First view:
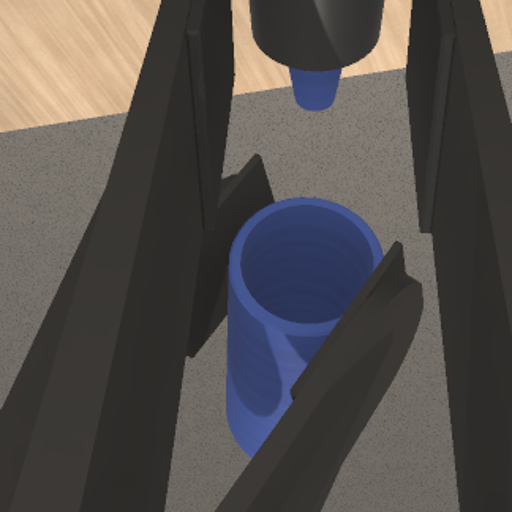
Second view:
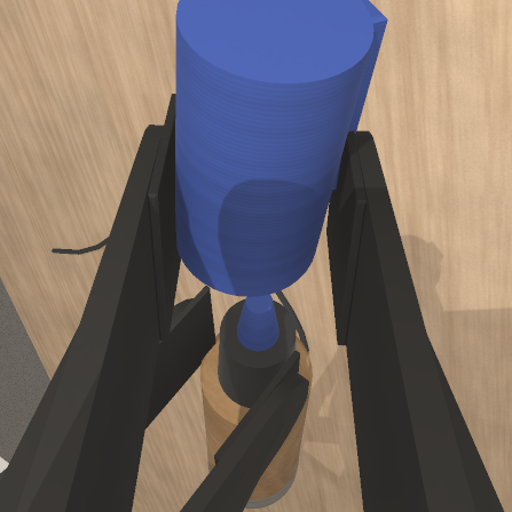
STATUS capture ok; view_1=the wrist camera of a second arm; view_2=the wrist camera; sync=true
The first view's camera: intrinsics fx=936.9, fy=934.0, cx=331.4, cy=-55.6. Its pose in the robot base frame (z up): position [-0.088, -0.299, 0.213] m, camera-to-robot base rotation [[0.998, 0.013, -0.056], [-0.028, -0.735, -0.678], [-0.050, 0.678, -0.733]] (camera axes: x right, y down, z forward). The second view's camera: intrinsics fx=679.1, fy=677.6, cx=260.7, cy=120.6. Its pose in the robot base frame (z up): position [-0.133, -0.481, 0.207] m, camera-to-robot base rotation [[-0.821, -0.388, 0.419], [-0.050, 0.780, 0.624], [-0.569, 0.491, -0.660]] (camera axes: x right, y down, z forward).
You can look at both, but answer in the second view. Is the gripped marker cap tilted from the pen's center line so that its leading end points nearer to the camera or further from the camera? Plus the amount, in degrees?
0 degrees
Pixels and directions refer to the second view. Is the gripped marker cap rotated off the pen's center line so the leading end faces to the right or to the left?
Left
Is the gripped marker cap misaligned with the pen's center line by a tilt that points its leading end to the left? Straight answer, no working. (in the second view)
Yes
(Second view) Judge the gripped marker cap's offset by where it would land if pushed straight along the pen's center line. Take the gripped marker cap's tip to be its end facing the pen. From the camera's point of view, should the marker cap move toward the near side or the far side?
Toward the far side.
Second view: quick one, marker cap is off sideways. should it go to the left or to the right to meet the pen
to the right
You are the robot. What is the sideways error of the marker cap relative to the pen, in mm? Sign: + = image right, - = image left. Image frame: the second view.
-2.2 mm
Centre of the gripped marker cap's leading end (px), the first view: [307, 261]
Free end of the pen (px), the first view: [314, 96]
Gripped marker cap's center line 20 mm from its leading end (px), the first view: [298, 341]
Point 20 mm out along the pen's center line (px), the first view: [312, 207]
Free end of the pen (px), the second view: [259, 301]
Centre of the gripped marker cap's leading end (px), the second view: [246, 234]
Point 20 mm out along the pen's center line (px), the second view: [261, 233]
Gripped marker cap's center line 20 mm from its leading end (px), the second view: [259, 138]
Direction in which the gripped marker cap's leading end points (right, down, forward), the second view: [-0.09, 0.70, 0.71]
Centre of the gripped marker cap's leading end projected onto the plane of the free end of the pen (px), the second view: [245, 321]
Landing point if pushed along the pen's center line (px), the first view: [309, 125]
